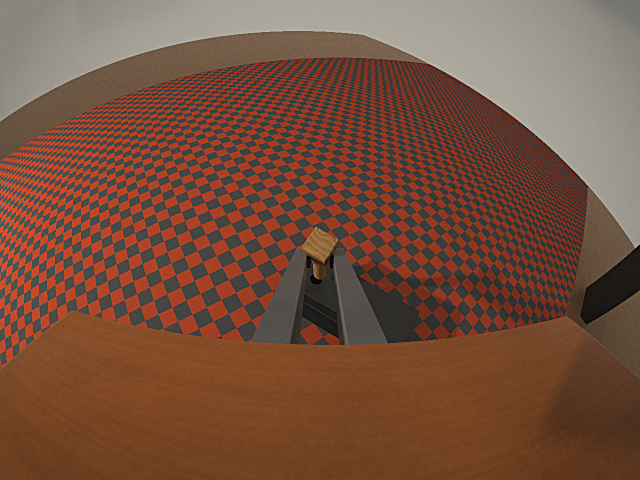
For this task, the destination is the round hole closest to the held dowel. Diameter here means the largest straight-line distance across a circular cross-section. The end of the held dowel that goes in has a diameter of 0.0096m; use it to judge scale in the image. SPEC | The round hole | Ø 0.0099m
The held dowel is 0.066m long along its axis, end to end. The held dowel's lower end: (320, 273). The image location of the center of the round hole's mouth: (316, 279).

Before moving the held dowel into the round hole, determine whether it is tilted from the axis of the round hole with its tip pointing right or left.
right
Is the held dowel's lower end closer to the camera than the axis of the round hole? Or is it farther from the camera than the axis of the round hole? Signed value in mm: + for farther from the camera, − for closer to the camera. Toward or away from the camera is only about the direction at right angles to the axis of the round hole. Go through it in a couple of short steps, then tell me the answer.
Tip at (320, 273), round hole at (316, 279)
Gap along the axis ≈ 7.3 mm
Pushed straight in, it lands at (318, 278)
Its miss has a component of 1.5 px farther from the camera
Scale that way ≈ 1.12 px/mm
Offset = 1.5 / 1.12 = 1.3 mm
So: 1.3
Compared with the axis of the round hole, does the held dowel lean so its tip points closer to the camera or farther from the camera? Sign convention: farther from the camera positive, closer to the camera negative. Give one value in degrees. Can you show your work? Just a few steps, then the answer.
If it were straight, the held dowel would be seen about 30° from end-on
It's seen about 14° from end-on
Its rear end leans 30 - 14 = 16° closer to the camera, so its tip points farther from the camera
So: 16
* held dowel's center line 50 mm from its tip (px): (320, 253)
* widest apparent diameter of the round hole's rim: 13 px
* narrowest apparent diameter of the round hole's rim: 11 px
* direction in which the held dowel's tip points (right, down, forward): [0.00, 0.36, 0.93]
